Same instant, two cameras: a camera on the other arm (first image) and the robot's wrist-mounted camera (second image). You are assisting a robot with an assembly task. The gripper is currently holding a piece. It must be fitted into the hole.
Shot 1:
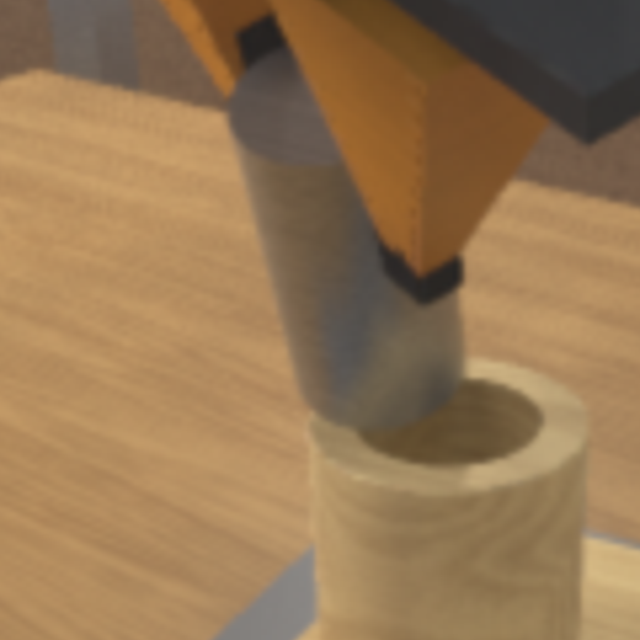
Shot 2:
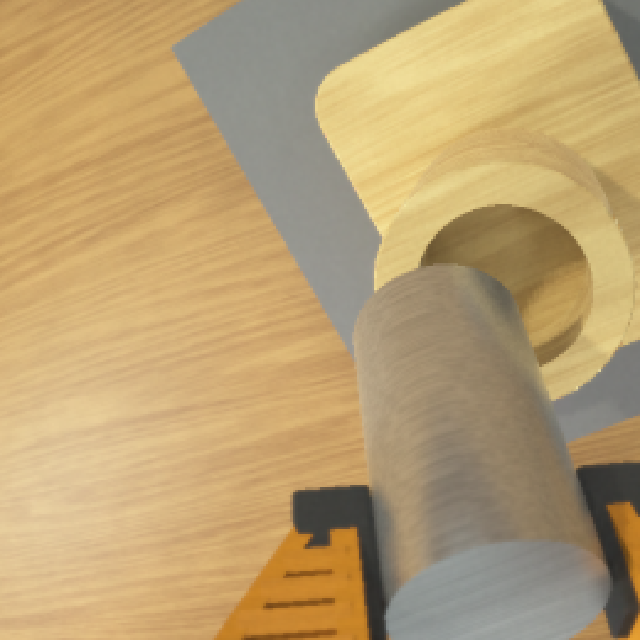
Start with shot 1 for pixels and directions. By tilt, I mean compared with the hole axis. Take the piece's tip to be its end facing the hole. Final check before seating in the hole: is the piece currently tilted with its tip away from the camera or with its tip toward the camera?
It is tilted with its tip 21° away from the camera.
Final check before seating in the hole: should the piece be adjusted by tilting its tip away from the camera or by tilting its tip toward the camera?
It should be adjusted by tilting its tip 21° toward the camera.
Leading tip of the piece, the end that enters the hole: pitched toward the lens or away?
Away
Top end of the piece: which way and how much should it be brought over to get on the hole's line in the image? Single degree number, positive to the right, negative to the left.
6°
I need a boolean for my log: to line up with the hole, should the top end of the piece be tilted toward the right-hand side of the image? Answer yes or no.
yes
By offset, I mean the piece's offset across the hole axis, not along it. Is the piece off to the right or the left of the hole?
It's off to the left.
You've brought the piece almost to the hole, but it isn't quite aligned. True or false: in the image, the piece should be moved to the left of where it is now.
False
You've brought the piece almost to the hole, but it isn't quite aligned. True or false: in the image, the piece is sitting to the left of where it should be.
True
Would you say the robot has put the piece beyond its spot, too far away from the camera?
Yes
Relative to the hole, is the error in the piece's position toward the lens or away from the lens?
Away from the lens
